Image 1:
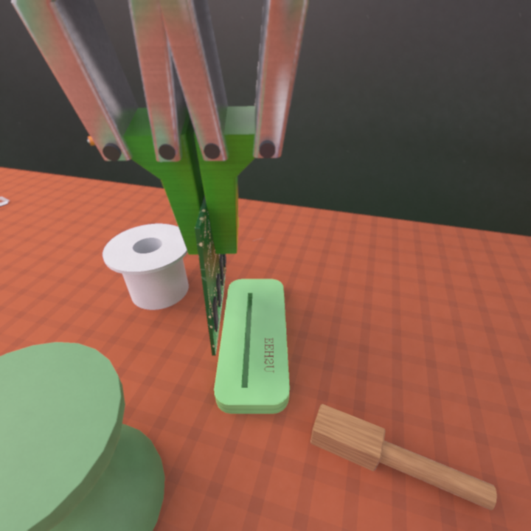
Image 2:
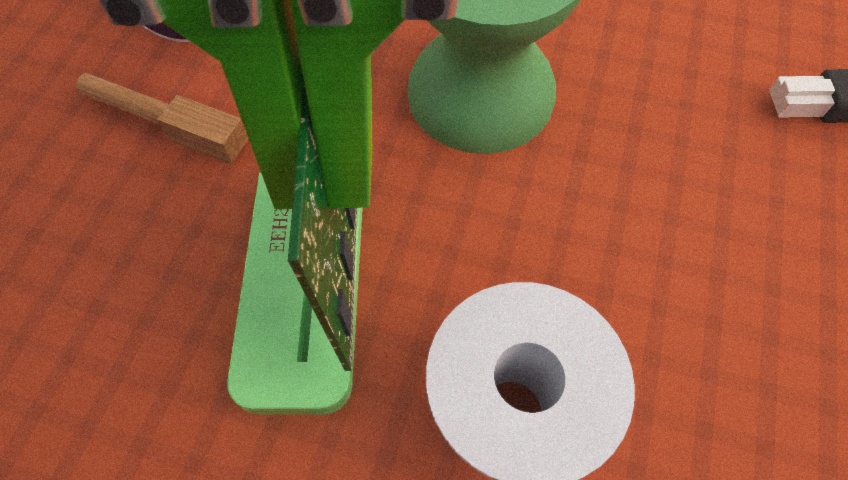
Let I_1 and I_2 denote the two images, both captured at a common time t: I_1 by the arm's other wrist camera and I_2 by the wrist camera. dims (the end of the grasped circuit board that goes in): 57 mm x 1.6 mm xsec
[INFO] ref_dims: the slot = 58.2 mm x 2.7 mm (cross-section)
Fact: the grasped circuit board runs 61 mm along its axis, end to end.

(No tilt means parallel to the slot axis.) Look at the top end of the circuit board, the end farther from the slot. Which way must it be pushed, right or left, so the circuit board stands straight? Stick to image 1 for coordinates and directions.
Left
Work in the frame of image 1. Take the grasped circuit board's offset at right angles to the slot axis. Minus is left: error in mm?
-12 mm
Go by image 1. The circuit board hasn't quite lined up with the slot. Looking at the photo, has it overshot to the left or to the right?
It has overshot to the left.
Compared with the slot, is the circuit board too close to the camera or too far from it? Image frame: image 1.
Too far
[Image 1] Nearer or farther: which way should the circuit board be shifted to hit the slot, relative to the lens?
Nearer
